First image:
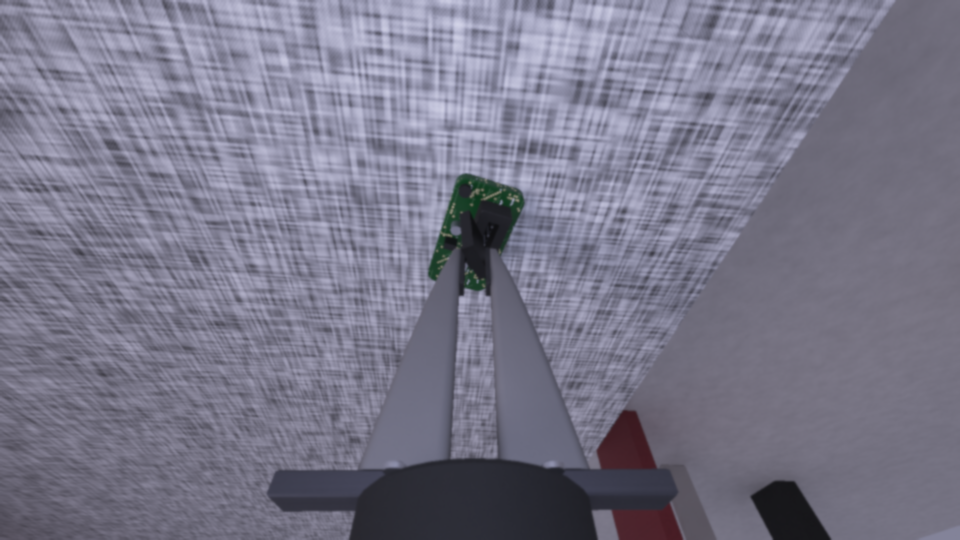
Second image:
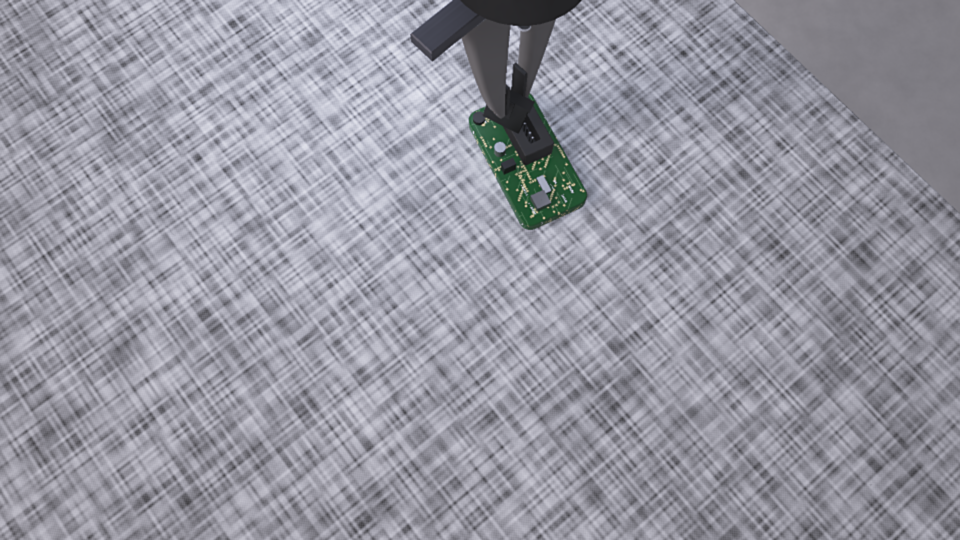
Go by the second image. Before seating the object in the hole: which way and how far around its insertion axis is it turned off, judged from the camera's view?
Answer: counterclockwise 39°

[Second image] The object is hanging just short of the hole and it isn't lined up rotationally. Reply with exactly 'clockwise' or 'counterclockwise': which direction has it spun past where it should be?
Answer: counterclockwise

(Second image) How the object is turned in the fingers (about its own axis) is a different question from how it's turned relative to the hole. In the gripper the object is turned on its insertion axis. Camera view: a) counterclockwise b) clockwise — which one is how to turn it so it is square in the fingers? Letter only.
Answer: b

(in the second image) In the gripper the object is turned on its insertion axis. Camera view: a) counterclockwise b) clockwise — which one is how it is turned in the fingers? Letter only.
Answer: a

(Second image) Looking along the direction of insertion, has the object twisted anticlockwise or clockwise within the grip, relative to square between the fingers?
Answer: anticlockwise

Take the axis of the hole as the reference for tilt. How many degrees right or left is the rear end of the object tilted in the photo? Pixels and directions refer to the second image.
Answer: 8° right.

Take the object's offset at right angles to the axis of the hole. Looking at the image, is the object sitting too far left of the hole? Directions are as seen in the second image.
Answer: Yes

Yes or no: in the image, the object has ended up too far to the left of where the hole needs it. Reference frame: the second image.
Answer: Yes

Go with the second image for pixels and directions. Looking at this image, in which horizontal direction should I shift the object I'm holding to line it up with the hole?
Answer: To the right.
